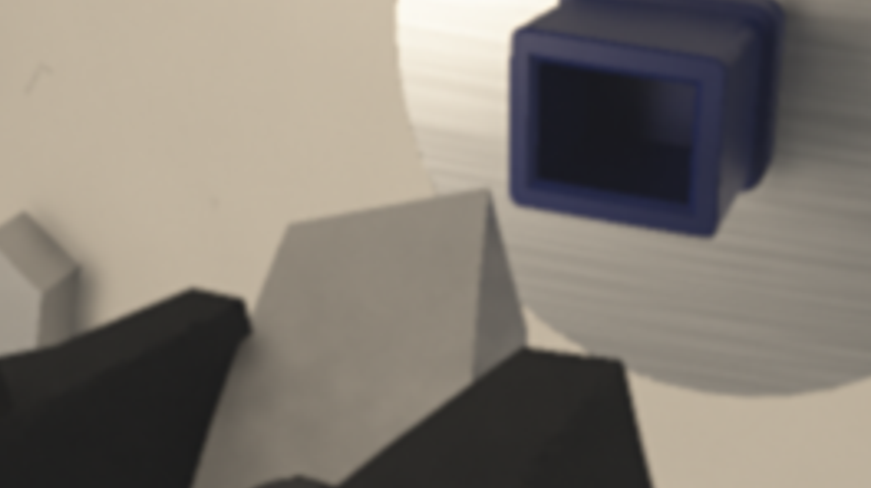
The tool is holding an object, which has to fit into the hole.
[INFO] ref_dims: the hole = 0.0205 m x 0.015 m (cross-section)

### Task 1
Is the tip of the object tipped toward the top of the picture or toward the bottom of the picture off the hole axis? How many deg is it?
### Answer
up, 6.1°

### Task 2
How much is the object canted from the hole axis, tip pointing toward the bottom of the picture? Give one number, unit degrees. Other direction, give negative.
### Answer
-6.1

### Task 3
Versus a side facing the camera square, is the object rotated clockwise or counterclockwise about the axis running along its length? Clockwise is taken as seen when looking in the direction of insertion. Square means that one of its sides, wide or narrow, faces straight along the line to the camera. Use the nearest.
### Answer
counterclockwise

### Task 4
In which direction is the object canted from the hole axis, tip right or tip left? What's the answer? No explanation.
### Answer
left

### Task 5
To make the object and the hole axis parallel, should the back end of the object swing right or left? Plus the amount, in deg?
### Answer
left, 19.7°

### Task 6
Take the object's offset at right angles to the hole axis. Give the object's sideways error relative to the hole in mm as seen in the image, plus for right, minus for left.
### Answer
-6 mm

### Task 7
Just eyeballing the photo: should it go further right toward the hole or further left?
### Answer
It should go further right.

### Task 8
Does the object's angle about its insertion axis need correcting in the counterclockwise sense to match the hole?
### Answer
No.

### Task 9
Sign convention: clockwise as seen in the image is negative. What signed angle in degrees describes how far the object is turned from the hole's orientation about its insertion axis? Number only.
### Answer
11.6

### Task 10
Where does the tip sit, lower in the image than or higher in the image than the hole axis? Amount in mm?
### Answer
higher, 1 mm
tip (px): (408, 278)
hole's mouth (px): (610, 136)
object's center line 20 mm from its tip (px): (385, 412)
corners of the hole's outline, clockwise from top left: (535, 62), (693, 87), (687, 208), (534, 182)
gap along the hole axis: 41 mm
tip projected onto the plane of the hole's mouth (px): (561, 132)
